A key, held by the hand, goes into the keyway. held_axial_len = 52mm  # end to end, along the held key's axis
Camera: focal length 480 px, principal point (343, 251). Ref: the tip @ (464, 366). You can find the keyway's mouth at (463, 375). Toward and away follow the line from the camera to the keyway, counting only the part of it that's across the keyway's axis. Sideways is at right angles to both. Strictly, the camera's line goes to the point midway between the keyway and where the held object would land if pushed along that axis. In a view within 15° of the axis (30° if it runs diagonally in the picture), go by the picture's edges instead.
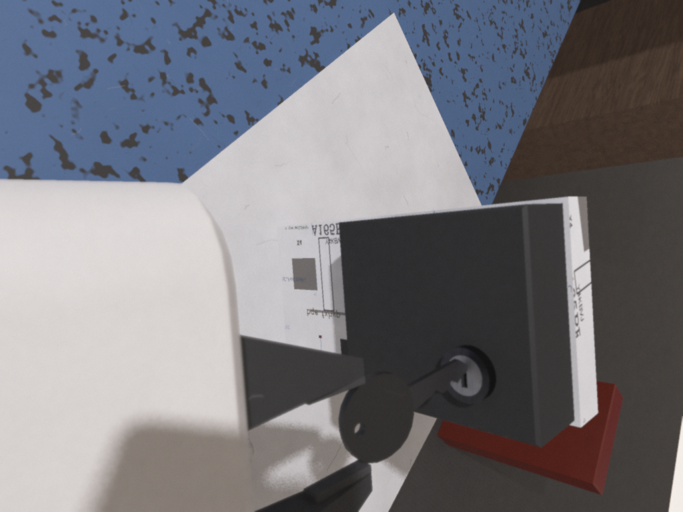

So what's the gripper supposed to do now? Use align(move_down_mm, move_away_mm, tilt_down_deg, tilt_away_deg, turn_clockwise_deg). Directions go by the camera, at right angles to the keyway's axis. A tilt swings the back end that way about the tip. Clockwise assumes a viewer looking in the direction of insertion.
align(2.5, 2.4, -4, -14, 0)
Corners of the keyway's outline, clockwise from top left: (460, 362), (466, 364), (467, 388), (461, 387)
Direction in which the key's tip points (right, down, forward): [0.81, -0.26, 0.53]
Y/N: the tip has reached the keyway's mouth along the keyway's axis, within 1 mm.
Yes
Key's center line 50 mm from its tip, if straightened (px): (364, 410)
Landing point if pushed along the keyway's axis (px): (465, 366)
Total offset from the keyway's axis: 4 mm
